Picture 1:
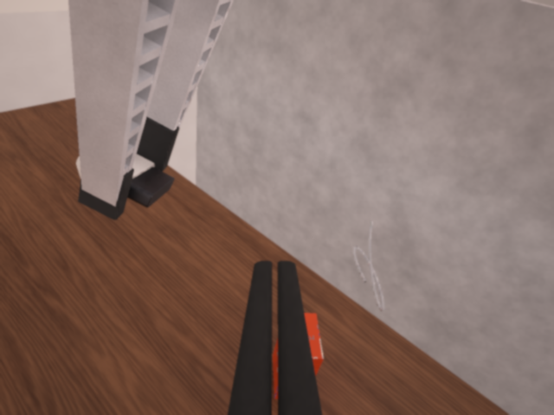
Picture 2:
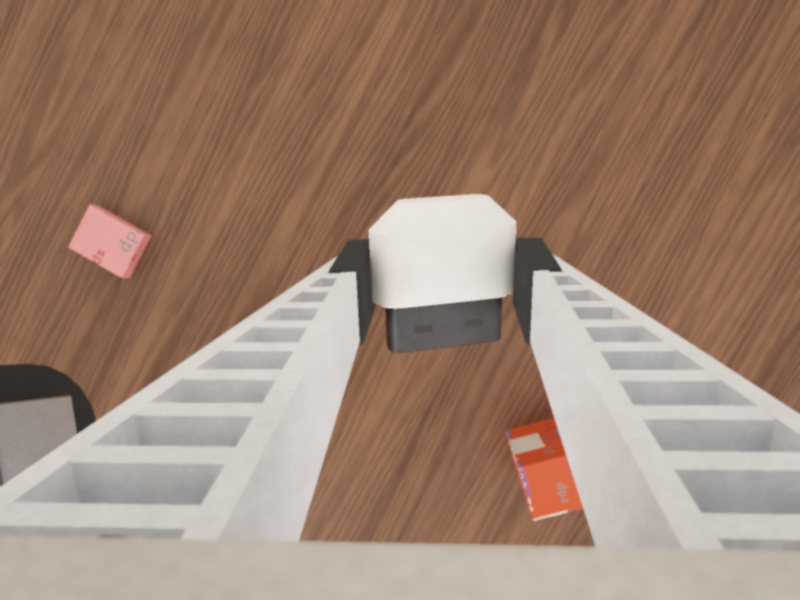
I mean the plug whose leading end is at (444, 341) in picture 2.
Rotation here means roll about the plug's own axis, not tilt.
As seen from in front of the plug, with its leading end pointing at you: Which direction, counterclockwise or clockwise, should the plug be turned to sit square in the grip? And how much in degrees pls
counterclockwise, 17 degrees

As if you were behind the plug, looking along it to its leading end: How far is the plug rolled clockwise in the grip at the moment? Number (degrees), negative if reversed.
-17
